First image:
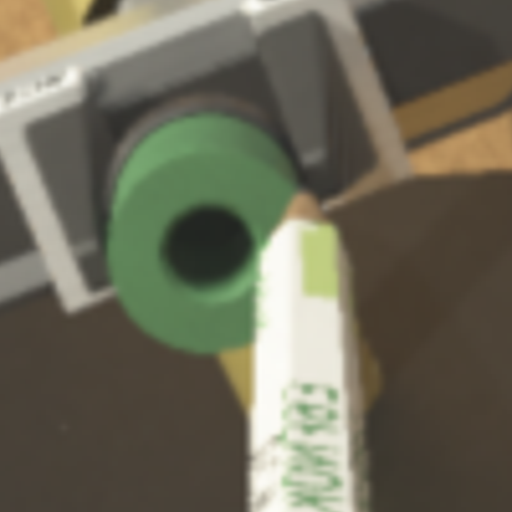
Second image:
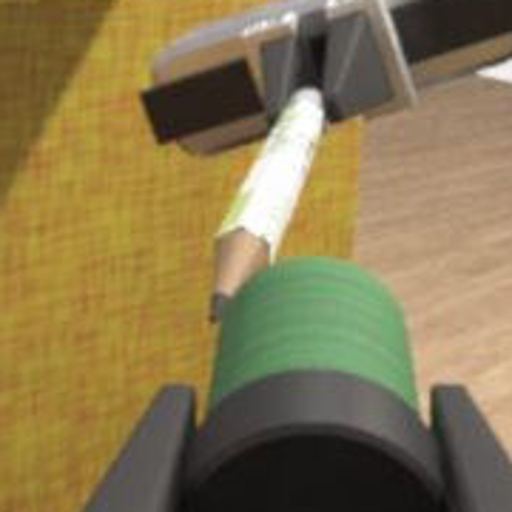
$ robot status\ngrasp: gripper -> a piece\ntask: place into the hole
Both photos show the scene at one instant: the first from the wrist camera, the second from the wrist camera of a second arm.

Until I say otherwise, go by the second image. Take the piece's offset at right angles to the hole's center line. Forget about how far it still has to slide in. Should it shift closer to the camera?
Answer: No
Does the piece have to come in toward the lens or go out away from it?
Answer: out
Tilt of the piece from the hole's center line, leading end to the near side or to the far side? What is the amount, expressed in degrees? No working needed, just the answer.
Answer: 6 deg to the near side
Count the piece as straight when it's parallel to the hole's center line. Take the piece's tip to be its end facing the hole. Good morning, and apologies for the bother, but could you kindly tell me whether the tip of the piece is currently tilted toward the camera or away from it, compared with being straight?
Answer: Toward
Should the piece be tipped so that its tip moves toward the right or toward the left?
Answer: Its tip should move toward the right.
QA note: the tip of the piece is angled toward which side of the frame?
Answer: Left
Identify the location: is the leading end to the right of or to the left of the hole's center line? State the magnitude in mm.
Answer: 14.8 mm left
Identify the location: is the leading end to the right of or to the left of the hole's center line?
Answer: left
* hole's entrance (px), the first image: (211, 252)
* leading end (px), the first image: (303, 189)
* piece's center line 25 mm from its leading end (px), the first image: (305, 259)
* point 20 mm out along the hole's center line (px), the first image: (215, 291)
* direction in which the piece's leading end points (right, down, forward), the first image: [-0.01, -0.27, 0.96]
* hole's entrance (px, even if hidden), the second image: (312, 341)
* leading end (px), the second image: (212, 320)
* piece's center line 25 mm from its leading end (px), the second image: (242, 254)
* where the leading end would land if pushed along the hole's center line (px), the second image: (212, 321)
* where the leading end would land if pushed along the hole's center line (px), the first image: (303, 189)
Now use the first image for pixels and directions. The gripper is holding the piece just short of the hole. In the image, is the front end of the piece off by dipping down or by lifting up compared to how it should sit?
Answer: up
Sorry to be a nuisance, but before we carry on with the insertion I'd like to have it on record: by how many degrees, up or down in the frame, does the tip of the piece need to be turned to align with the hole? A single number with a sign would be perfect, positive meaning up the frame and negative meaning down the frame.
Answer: -8°
